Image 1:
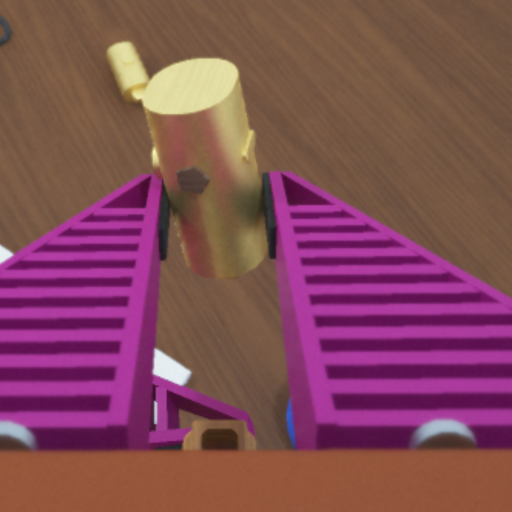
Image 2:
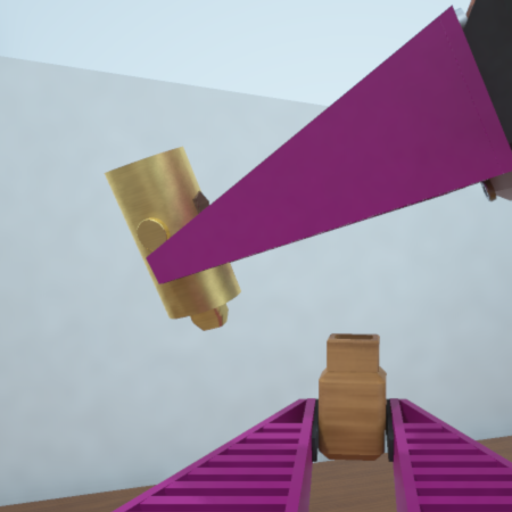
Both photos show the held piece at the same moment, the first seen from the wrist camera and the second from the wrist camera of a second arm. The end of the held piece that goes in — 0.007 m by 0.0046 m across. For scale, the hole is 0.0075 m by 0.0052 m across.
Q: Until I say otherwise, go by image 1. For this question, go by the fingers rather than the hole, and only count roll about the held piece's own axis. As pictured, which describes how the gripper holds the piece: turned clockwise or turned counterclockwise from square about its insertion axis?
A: It's held turned clockwise from square.
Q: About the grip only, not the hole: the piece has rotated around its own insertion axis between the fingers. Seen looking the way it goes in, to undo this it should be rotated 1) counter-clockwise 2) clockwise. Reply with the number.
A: 1
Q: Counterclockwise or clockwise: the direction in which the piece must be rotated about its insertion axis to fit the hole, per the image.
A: counterclockwise
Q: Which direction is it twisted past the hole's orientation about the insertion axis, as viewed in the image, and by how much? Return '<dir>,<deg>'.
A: clockwise,11
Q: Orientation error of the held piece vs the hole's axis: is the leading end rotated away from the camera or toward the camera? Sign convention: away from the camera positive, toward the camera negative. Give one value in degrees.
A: -18
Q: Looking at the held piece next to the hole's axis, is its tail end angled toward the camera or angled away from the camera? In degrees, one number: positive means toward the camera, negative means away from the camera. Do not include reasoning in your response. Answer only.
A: -18
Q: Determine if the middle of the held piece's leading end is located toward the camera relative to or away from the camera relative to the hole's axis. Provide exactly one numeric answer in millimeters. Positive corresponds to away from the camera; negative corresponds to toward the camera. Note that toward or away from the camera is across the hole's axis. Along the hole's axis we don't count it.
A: 28.3
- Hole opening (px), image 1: (220, 456)
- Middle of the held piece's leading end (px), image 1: (233, 268)
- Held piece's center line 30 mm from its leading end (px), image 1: (195, 109)
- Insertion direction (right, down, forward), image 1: [0.03, 0.68, 0.73]
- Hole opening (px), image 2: (353, 336)
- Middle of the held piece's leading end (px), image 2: (215, 326)
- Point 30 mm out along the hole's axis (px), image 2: (355, 178)
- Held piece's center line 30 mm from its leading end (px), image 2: (153, 181)
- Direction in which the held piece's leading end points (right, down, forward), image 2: [0.31, 0.90, 0.32]
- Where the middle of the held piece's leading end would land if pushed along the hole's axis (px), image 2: (215, 331)
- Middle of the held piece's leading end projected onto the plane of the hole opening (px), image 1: (233, 271)
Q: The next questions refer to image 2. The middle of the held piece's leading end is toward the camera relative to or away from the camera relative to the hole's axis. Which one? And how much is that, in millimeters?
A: Away, 7.4 mm
